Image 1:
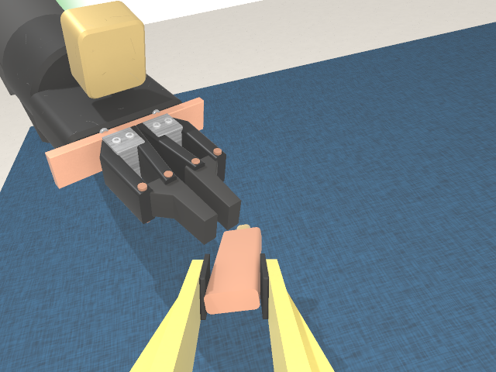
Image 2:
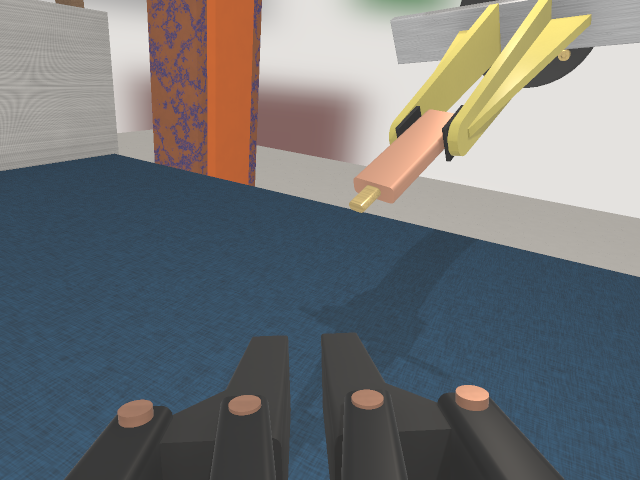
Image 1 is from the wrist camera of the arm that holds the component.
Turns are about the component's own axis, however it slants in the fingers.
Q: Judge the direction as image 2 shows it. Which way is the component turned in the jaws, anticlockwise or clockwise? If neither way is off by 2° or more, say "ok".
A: Clockwise
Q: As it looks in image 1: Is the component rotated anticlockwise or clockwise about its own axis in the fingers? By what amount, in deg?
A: 9° anticlockwise
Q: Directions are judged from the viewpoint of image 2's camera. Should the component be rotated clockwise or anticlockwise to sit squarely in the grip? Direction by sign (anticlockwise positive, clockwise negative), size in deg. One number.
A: 9
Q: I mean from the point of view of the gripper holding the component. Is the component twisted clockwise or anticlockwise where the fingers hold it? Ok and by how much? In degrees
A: 9° anticlockwise
